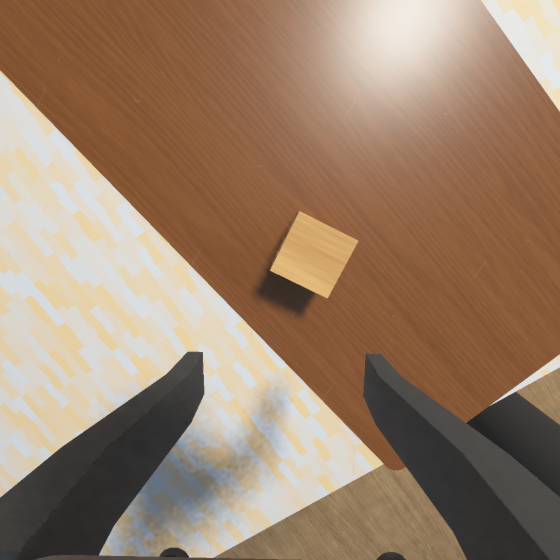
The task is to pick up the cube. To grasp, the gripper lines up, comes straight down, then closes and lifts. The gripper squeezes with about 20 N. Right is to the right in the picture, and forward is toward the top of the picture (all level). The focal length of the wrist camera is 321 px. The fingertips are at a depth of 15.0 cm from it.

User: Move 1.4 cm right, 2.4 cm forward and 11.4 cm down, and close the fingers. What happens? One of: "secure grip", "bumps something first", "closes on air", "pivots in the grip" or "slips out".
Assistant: slips out
